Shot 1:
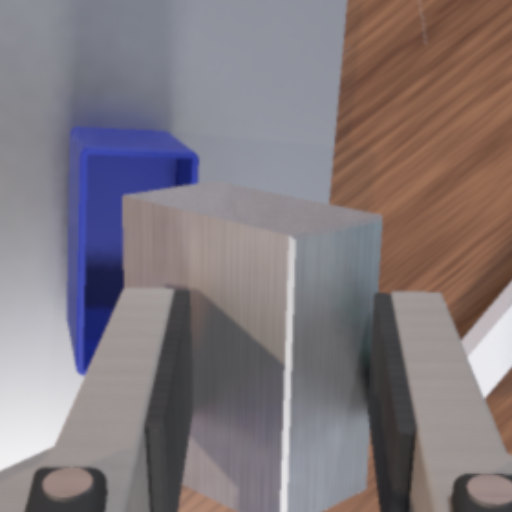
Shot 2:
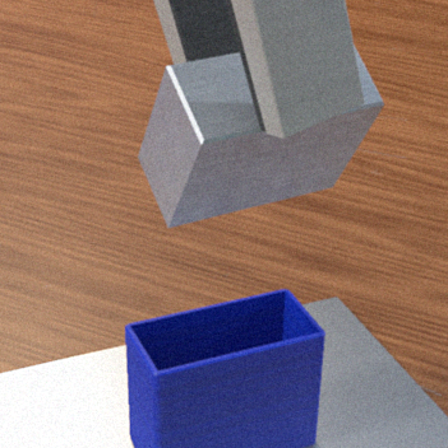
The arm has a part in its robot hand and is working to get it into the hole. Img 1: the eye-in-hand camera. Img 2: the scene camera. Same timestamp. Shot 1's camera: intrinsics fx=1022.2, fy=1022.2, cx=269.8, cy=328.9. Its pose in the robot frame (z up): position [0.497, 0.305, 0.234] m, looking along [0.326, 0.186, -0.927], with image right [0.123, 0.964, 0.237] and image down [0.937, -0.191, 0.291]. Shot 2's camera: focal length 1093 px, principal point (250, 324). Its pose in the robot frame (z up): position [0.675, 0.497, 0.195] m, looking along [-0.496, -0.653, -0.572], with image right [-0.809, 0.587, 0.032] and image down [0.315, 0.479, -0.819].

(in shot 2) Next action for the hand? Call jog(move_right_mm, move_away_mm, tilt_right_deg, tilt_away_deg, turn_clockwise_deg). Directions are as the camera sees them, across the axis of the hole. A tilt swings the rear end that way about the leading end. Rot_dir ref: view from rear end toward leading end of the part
jog(-1.7, -0.6, -13, 30, 4)

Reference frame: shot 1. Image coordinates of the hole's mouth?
(136, 266)

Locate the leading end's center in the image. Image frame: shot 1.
(169, 318)

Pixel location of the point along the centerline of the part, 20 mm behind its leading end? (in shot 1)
(261, 350)

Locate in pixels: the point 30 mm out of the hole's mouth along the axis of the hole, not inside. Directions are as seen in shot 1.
(157, 308)

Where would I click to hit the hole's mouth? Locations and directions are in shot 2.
(225, 328)

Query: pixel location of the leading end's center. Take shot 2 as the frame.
(236, 173)

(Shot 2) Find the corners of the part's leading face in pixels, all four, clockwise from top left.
(140, 160), (298, 125), (328, 187), (169, 226)

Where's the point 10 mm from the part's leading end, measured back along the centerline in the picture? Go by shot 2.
(248, 149)

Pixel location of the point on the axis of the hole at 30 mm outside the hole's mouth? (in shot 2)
(227, 222)

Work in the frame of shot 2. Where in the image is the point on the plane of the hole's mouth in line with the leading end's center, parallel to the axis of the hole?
(232, 327)

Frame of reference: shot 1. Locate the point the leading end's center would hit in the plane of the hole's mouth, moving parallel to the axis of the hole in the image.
(137, 257)

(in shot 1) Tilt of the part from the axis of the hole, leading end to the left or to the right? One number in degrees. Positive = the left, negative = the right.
32.4

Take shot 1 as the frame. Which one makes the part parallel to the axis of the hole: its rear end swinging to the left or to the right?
Left

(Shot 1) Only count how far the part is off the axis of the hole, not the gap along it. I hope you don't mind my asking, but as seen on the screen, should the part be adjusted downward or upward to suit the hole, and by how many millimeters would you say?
Downward, 1.8 mm
